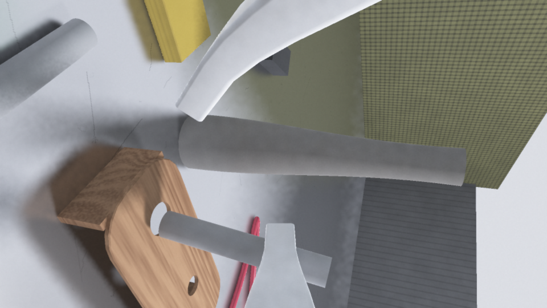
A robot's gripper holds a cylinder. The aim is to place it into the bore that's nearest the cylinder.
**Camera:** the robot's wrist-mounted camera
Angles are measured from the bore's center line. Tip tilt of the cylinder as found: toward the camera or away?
As found, the tip is tilted 8° toward the camera.
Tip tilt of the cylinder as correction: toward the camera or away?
As correction, the tip should be tilted 8° away from the camera.
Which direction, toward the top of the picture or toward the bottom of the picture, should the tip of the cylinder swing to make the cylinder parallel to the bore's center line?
Down
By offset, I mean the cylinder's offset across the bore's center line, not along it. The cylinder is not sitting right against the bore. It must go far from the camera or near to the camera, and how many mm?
Far from the camera, by 4.1 mm.
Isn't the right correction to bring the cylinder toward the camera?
No
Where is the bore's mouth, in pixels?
(161,218)
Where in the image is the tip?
(165,223)
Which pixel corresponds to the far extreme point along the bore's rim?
(170,220)
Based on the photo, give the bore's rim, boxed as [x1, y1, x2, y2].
[150, 201, 171, 236]
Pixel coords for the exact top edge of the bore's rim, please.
(165,201)
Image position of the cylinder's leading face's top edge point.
(170,210)
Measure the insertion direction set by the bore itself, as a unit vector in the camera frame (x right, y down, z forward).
[-0.94, -0.09, 0.32]
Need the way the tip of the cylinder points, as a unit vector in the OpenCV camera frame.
[-0.95, -0.23, 0.20]
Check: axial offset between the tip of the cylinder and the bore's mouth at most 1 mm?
No
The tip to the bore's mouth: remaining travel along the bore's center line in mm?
5.3 mm
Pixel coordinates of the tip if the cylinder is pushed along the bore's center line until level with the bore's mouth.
(154,221)
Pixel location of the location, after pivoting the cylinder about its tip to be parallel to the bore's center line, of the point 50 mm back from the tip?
(293,247)
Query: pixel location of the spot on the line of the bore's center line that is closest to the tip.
(172,220)
